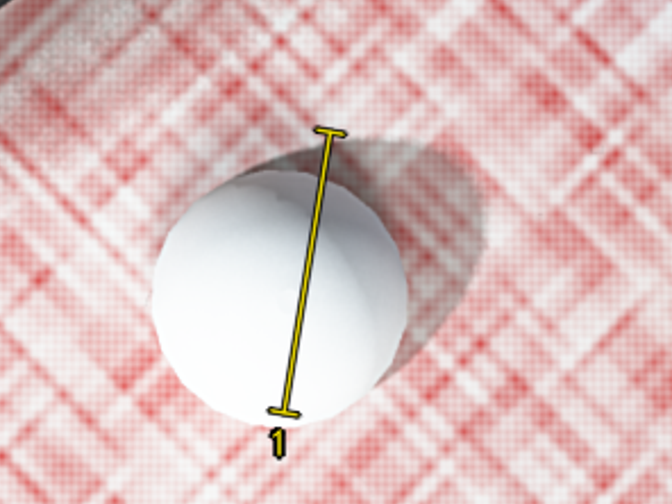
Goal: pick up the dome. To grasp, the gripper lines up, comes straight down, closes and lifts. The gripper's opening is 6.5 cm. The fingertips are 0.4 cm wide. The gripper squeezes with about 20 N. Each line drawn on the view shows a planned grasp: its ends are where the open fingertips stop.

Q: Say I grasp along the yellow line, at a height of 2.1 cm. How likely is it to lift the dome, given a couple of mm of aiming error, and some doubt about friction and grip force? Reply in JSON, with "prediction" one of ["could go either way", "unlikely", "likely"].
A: {"prediction": "unlikely"}
